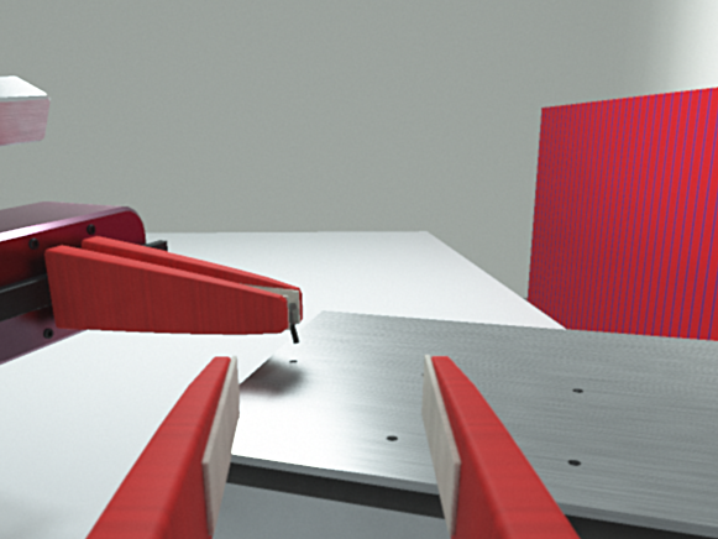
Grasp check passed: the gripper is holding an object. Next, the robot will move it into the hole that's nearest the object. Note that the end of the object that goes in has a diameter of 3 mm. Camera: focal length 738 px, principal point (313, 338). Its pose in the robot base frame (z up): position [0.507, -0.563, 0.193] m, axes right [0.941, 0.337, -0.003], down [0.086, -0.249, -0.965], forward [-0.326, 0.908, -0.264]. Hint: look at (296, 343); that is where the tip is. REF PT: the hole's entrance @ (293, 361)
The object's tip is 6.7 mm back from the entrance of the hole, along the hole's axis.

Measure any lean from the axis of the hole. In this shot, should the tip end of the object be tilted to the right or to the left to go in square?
It should be tilted to the left.
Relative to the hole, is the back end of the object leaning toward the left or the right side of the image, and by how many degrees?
Toward the left side, 12 degrees
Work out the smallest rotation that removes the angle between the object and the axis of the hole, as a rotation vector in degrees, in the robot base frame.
[2, 14, 1]
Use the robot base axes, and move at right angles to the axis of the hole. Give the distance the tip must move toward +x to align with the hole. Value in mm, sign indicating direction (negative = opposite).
-0.7
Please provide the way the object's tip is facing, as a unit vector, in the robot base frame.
[0.24, 0.05, -0.97]
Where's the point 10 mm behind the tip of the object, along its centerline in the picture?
(290, 319)
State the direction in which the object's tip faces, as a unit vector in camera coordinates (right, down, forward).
[0.24, 0.94, 0.22]
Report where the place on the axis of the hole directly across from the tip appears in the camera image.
(292, 345)
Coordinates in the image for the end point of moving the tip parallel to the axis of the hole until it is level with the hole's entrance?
(297, 359)
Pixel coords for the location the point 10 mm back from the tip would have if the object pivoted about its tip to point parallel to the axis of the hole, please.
(295, 319)
